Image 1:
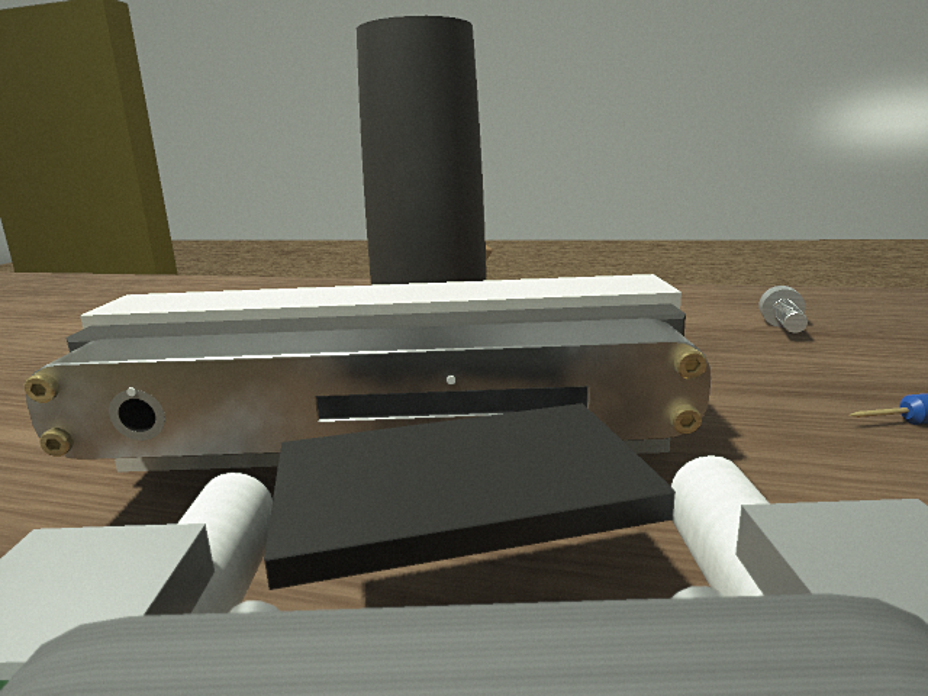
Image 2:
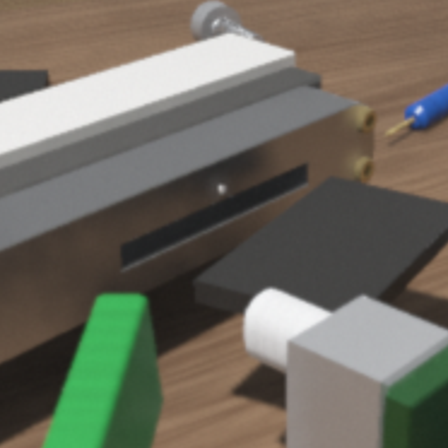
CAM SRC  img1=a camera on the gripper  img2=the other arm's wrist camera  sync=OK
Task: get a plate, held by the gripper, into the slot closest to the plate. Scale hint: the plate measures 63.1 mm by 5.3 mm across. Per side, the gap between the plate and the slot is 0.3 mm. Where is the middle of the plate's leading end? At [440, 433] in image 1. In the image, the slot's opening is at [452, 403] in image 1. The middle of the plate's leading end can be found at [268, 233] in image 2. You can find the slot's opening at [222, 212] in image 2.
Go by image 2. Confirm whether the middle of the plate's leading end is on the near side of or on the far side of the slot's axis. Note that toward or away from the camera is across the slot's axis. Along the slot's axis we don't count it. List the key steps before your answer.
Image 2: leading end at [268, 233], slot at [222, 212]
Image 1: leading end at [440, 433], slot at [452, 403]
Let g be the gap along the axis, d the offset away from image 2's camera, and s the offset downward in image 2
s ≈ 0.5 mm
In image 2 it looks 11.4 mm out along the axis: 0.78 g + 0.63 d = 11.4
In image 1 it looks -2.4 mm across the axis (right is positive): 0.87 d - 0.49 s = -2.4
Solving: g = 16.6 mm, d = -2.5 mm
Answer: near side
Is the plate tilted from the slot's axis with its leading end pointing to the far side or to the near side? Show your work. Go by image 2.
If it were straight, the plate would be seen about 53° from end-on
It's seen about 63° from end-on
Its tail end leans 63 - 53 = 10° to the far side, so its leading end points to the near side
Answer: near side
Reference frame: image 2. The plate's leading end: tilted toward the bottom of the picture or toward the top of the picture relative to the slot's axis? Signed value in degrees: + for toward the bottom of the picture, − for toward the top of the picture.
7
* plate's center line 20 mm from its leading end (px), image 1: [460, 481]
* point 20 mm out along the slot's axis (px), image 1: [451, 444]
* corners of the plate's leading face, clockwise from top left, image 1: [281, 441], [582, 402], [581, 425], [285, 465]
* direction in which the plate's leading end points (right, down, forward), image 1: [-0.21, -0.28, 0.94]
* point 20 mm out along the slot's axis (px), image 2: [285, 237]
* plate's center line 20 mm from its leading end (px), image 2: [345, 252]
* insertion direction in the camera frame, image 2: [-0.81, -0.36, 0.47]
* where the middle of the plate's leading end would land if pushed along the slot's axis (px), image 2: [215, 212]
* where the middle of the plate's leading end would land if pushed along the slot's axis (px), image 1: [442, 400]
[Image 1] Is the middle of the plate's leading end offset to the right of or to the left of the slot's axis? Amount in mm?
2.4 mm left
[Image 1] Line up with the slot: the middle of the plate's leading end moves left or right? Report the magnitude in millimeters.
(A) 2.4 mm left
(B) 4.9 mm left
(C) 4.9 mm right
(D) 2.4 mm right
D
